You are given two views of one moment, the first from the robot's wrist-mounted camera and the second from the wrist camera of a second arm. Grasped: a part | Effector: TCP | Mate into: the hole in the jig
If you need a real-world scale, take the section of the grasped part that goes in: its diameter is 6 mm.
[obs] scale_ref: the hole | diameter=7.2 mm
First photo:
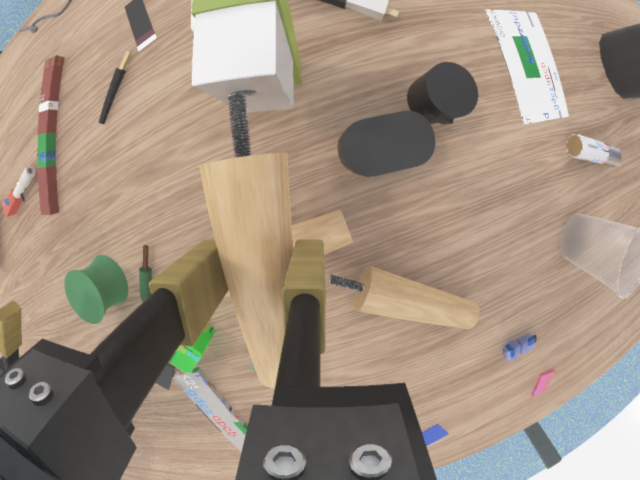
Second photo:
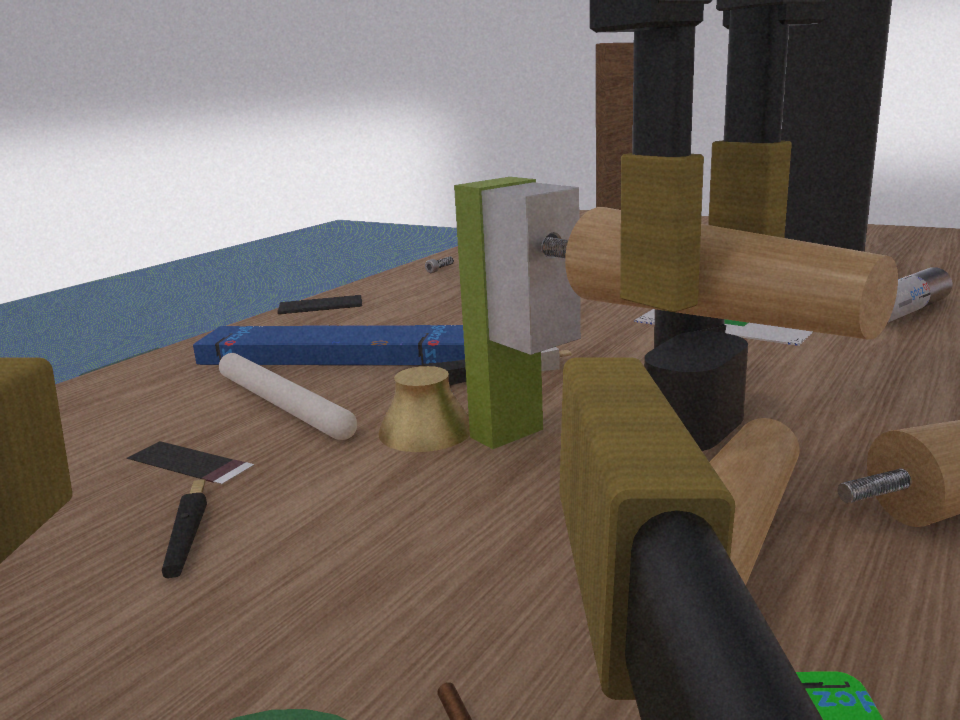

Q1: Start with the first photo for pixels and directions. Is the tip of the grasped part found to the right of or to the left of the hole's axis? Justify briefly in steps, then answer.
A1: Leading end at (236, 95), hole at (244, 93)
Gap along the axis ≈ 0.3 mm
Pushed straight in, it lands at (236, 94)
Its miss has a component of 8.0 px to the left
Scale that way ≈ 3.19 px/mm
Offset = 8.0 / 3.19 = 2.5 mm
Answer: Left
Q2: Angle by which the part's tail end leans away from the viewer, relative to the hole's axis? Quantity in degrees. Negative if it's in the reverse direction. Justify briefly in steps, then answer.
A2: Leading end at (236, 95)
50 mm back along its center line: (255, 248)
If it were straight, that would be at (246, 249)
The difference has a component of 1.1 px toward the viewer
At about 0.9 px/mm, that's 1.1 / 0.9 = 1.2 mm
Its tail end leans asin(1.2 / 50) = 1° that way, so its leading end points away from the viewer
Answer: -1
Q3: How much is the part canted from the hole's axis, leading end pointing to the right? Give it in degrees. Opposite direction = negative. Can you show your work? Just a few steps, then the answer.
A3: Leading end at (236, 95)
50 mm back along its center line: (255, 248)
If it were straight, that would be at (246, 249)
The difference has a component of 9.9 px to the right
At about 3.01 px/mm, that's 9.9 / 3.01 = 3.3 mm
Its tail end leans asin(3.3 / 50) = 4° that way, so its leading end points to the left
Answer: -4
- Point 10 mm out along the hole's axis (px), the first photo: (245, 124)
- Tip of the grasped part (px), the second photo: (547, 246)
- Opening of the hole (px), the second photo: (552, 245)
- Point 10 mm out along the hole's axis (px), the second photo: (574, 249)
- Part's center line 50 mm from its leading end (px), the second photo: (679, 266)
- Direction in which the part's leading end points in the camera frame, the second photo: [-0.66, -0.21, 0.72]
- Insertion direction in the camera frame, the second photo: [-0.61, -0.24, 0.76]
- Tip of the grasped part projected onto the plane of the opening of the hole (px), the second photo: (546, 246)
